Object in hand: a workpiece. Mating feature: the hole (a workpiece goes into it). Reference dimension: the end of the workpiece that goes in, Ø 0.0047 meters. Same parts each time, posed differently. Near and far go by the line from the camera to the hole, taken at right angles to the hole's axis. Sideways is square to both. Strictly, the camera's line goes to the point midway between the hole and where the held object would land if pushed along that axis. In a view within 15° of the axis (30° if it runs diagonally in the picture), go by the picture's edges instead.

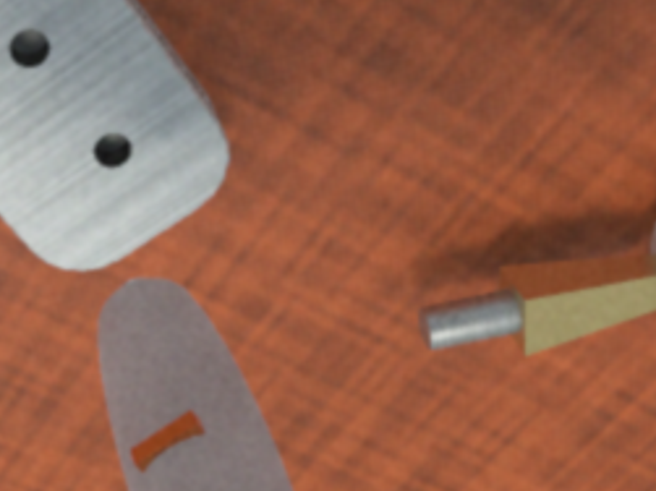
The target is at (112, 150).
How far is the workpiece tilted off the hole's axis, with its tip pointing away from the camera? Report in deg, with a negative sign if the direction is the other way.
1
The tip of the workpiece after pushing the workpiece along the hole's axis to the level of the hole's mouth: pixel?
(110, 177)

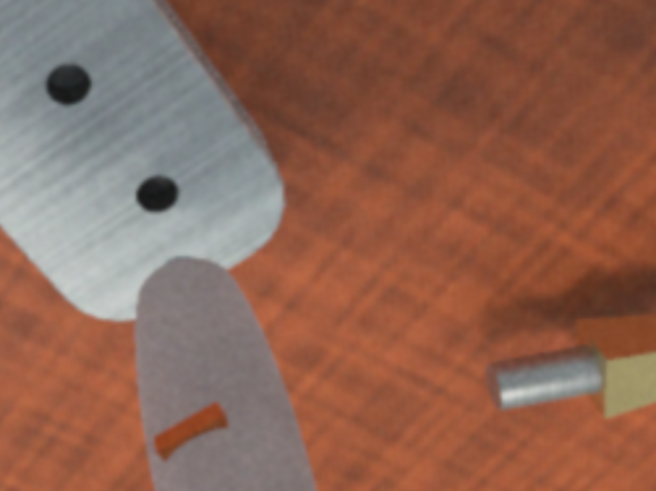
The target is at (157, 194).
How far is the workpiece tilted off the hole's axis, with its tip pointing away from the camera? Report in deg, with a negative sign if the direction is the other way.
0
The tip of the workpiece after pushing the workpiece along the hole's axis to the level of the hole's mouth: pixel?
(165, 212)

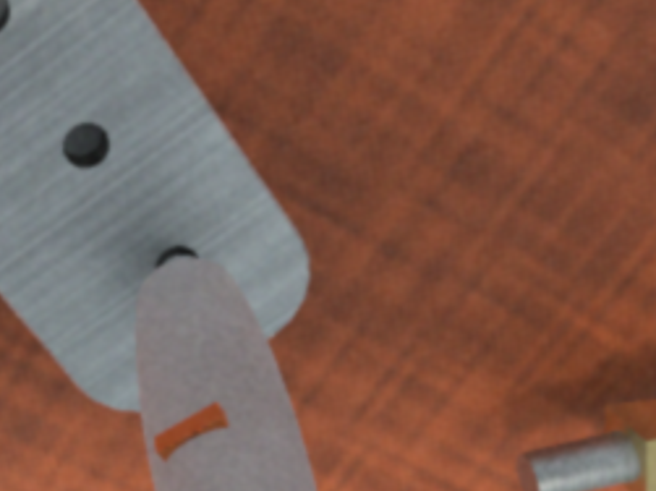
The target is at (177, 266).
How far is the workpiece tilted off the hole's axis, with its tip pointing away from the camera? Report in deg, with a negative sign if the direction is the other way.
-6
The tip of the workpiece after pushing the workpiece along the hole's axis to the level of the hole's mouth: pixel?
(177, 267)

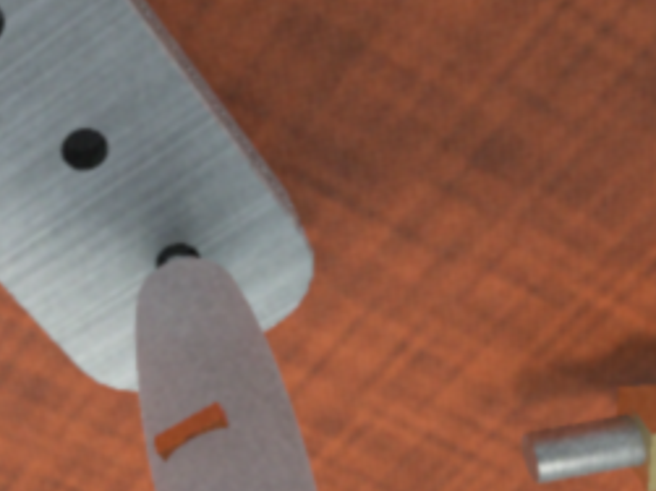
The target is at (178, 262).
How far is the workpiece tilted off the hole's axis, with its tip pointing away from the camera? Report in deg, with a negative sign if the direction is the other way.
0
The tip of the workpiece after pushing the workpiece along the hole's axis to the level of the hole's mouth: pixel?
(178, 262)

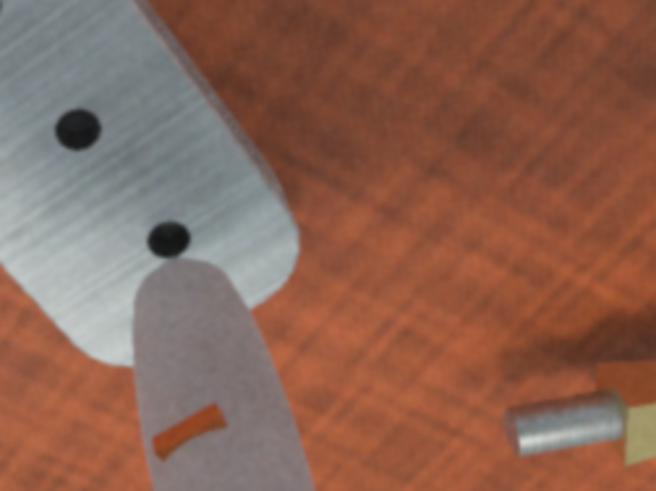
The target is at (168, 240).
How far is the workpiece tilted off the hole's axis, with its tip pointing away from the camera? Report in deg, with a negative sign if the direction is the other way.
0
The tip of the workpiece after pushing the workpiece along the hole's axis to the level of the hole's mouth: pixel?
(168, 239)

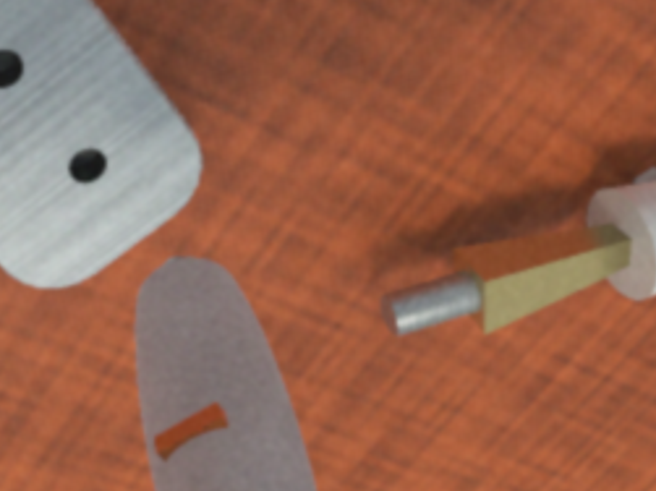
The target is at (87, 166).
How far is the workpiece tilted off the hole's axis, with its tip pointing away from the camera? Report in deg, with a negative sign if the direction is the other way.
5
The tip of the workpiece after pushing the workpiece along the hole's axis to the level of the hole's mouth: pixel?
(120, 165)

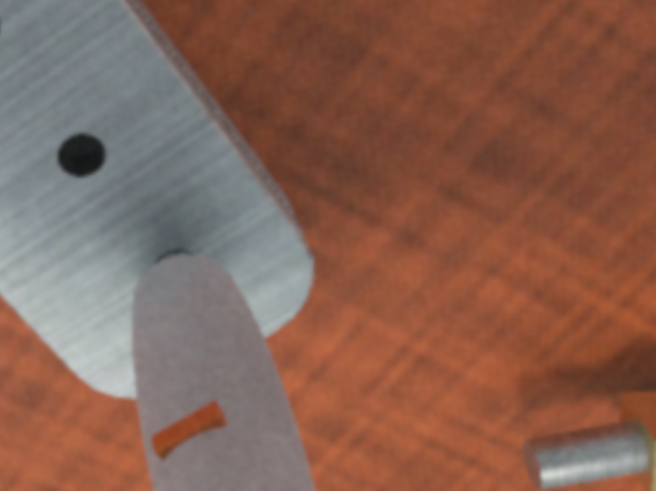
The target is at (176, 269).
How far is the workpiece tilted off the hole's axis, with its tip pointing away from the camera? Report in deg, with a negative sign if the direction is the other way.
0
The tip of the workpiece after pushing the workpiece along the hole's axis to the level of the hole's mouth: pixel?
(176, 268)

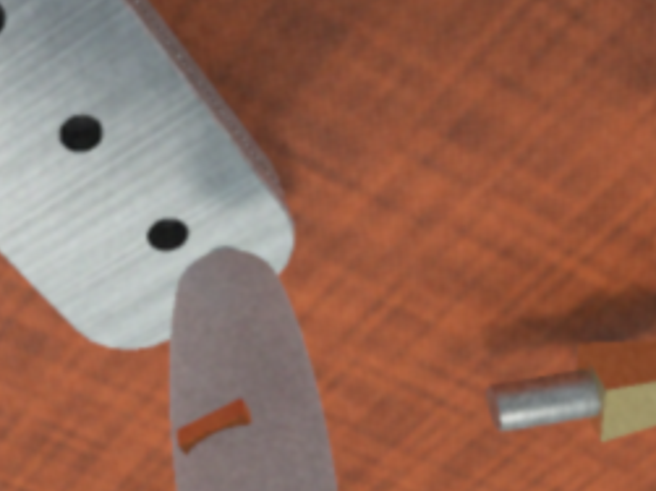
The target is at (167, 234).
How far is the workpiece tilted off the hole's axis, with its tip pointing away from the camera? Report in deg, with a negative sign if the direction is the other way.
5
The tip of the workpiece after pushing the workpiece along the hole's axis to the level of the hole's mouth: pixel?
(208, 203)
